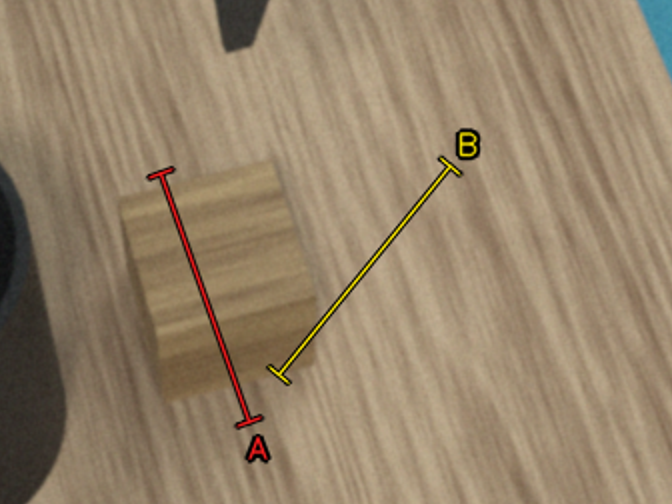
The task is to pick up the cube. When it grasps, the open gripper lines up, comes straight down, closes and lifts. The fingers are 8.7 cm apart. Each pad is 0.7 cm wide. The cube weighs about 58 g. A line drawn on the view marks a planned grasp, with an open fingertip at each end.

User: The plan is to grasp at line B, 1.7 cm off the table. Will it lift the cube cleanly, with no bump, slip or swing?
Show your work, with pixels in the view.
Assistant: Open fingertips: (278, 374) and (450, 166)
Way in: clear.
The fingers overlap it by 2.9 cm from their tips.
They only catch its edge, so the first finger pushes it aside.
Answer: No.
